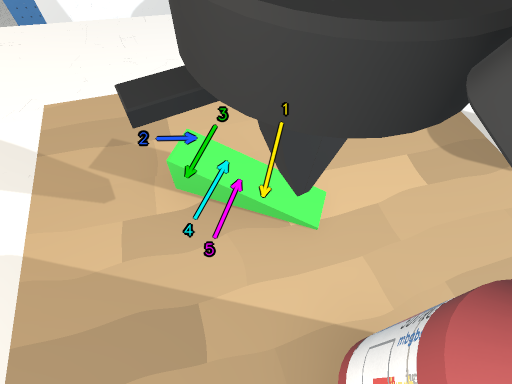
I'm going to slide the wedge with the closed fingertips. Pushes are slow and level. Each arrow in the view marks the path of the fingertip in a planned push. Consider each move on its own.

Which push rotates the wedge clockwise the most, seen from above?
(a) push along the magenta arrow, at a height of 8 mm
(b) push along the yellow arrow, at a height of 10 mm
(b)

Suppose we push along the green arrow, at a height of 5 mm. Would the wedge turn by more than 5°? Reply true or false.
true

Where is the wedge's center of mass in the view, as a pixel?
[231, 177]
